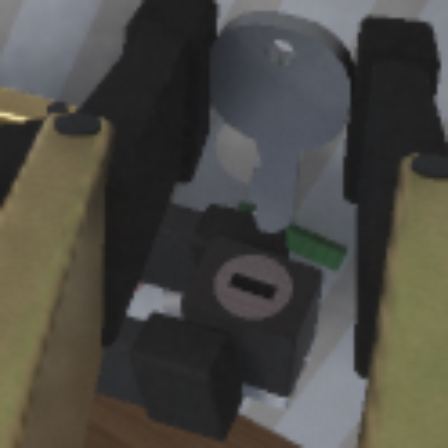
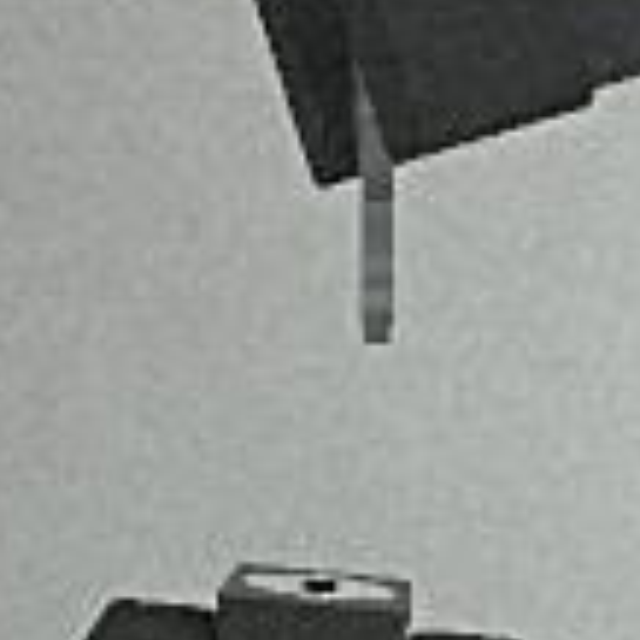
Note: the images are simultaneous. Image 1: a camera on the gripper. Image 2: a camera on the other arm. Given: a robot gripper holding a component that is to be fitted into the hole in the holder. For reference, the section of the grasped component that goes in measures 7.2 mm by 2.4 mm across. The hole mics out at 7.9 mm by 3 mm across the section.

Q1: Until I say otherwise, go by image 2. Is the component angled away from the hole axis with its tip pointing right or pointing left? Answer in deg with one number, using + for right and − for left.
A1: +6
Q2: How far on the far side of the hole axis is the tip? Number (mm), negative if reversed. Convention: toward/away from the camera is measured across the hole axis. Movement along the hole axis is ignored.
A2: +3
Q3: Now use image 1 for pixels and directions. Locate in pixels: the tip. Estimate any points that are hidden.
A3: (268,226)
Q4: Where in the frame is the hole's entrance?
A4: (253,286)
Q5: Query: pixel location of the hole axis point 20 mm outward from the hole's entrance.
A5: (257,211)
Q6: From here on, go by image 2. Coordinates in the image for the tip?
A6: (377,344)
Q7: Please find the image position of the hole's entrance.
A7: (319,586)
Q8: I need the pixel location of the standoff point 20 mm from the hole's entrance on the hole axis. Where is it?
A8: (342,350)
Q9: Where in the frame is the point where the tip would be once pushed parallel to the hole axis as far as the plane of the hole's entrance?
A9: (353,585)
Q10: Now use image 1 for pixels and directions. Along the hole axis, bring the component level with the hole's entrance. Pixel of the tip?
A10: (263,304)
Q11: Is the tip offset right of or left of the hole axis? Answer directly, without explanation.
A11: Right
